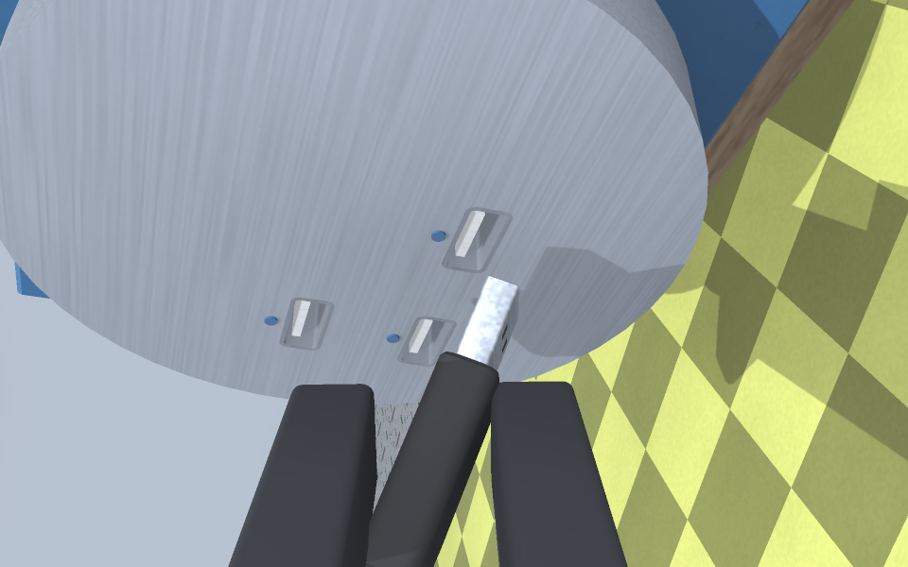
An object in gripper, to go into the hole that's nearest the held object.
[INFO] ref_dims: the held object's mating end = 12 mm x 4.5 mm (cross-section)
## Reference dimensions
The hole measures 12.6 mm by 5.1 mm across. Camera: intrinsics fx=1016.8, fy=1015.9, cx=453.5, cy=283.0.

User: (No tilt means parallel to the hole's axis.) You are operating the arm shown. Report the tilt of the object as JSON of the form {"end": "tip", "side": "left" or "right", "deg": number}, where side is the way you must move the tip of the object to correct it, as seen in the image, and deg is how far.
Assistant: {"end": "tip", "side": "left", "deg": 23}
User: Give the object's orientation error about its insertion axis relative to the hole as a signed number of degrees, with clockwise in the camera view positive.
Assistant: -16°
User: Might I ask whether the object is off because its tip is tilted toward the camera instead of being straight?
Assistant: Yes
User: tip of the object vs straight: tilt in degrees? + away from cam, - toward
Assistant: -13°
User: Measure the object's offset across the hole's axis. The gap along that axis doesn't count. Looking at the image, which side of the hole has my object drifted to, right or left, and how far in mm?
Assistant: Right, 3 mm
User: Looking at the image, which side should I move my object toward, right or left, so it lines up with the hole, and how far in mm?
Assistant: Left, 3 mm
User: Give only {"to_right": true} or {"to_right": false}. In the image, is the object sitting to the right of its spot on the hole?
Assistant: {"to_right": true}
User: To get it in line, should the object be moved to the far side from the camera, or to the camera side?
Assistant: To the camera side, 4 mm.
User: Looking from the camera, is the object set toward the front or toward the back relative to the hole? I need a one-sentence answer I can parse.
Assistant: It is set toward the back.
